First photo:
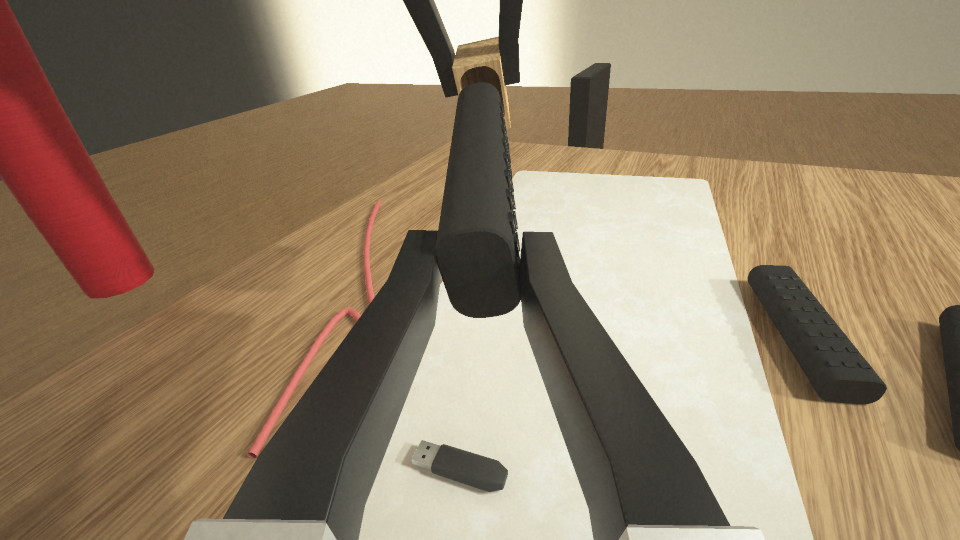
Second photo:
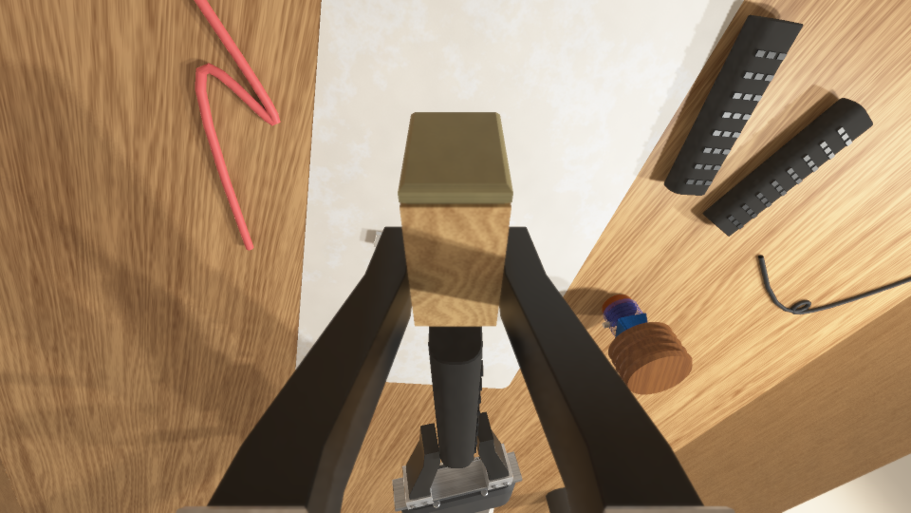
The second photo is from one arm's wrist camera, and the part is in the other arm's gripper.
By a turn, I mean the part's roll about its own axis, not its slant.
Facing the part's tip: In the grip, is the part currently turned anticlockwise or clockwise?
clockwise
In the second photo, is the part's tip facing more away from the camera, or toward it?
toward
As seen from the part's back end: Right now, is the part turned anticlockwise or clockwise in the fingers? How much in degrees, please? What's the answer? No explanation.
12° anticlockwise
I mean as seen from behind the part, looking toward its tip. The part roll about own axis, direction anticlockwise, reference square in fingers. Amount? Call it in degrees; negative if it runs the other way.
12
